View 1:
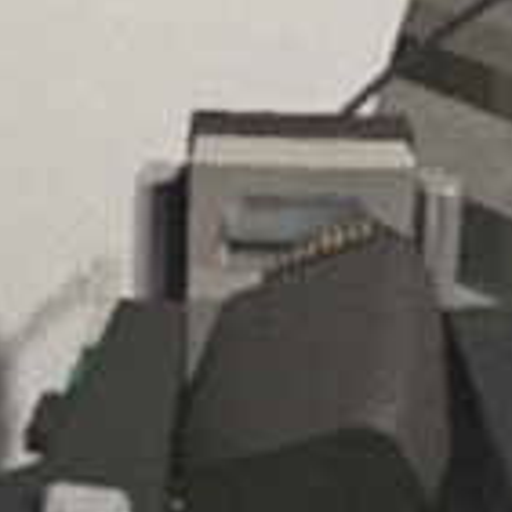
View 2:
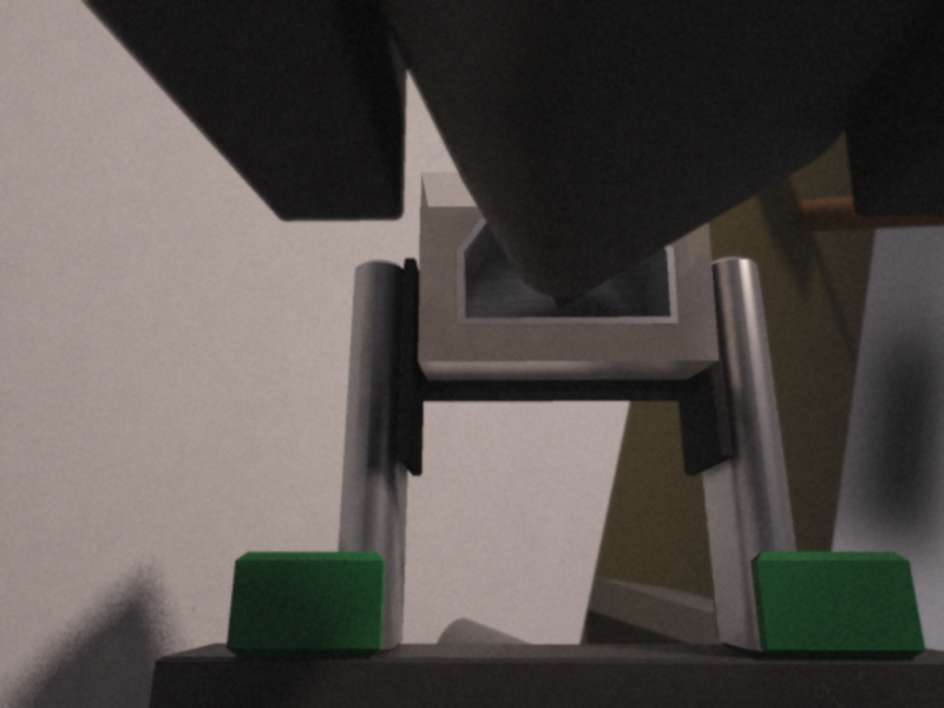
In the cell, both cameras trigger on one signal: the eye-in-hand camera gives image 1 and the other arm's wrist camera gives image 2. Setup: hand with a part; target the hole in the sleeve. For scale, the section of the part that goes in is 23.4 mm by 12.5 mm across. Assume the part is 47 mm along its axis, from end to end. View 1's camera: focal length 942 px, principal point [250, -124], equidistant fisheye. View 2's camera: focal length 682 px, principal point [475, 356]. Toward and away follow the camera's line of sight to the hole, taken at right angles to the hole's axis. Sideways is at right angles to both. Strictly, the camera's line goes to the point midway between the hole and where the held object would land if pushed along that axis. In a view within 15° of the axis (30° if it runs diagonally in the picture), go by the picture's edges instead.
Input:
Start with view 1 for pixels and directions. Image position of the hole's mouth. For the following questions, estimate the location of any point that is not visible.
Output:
[300, 236]
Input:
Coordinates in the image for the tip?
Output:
[339, 273]
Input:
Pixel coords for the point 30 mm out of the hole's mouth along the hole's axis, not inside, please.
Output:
[309, 331]
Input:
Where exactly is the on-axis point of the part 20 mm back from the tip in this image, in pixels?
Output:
[326, 353]
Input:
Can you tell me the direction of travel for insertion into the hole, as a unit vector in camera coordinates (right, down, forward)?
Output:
[0.01, -0.05, 1.00]
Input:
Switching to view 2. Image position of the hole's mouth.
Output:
[565, 263]
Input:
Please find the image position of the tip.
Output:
[632, 193]
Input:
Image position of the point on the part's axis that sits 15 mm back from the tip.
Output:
[643, 120]
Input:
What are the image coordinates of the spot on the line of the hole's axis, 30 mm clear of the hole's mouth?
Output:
[608, 131]
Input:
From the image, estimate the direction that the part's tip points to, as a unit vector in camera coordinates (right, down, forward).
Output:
[0.17, 0.13, 0.98]
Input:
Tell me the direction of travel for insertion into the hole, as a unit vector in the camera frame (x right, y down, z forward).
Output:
[0.02, 0.20, 0.98]
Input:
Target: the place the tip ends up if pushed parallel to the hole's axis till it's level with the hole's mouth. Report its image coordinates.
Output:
[604, 251]
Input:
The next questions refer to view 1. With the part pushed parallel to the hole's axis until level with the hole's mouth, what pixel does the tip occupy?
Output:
[331, 228]
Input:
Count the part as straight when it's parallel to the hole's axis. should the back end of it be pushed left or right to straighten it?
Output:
right
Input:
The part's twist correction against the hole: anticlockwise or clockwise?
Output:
The twist correction is clockwise.
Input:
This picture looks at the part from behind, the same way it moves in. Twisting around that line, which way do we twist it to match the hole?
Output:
Clockwise.
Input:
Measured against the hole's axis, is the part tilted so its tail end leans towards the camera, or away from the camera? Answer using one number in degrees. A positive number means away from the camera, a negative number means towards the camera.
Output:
2.5
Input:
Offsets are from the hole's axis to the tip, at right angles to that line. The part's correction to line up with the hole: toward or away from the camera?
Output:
Away
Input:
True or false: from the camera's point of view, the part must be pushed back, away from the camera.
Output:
True
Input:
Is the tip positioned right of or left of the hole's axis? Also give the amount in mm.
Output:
4.9 mm right
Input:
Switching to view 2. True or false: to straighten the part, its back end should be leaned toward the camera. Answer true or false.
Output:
false
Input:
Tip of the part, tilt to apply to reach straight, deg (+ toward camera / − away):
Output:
7.0°
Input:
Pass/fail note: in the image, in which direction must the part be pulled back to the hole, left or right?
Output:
Left
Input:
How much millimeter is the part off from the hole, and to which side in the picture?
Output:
3.8 mm to the right
